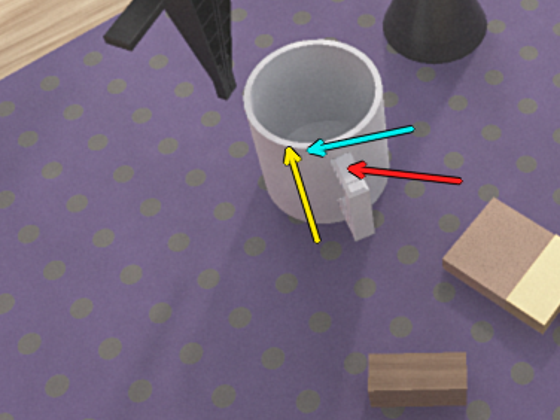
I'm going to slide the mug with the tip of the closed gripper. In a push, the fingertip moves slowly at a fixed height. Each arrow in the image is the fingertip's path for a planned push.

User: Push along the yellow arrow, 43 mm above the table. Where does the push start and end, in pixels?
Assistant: From [317, 240] to [288, 149]

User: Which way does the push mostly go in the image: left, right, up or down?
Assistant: up

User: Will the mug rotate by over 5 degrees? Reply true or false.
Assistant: true
